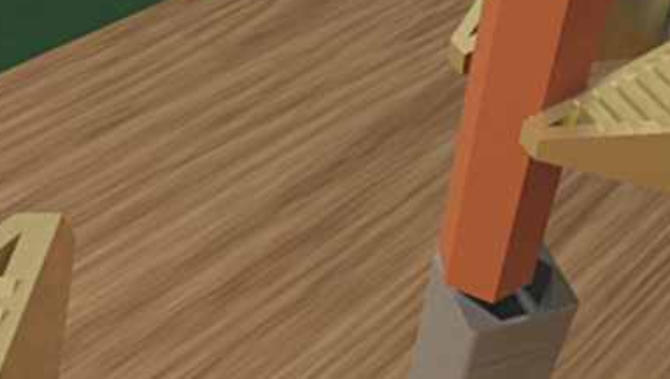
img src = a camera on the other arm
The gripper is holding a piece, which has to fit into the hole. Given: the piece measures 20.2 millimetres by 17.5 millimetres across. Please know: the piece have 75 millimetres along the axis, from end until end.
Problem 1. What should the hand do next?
Twist the piece 15 degrees clockwise, as seen from its top. Shift the piece 5.1 mm right and 5.8 mm farther from the camera. Then guide it straight in.
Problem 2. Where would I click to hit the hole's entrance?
[506, 278]
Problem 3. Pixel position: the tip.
[483, 269]
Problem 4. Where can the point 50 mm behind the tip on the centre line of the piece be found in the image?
[528, 69]
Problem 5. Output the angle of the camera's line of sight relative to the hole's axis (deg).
41 degrees
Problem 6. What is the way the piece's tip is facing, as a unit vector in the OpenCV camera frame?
[-0.11, 0.72, 0.69]
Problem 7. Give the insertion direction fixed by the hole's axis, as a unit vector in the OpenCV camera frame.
[-0.13, 0.69, 0.72]
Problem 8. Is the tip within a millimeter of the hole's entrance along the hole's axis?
no
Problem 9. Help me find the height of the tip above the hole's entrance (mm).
7.5 mm
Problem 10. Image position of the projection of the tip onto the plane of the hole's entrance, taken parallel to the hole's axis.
[476, 292]
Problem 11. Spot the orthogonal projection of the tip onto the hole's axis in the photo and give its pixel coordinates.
[512, 255]
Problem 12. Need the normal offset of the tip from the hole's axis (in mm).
7.7 mm
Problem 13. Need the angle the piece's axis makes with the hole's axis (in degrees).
2 degrees
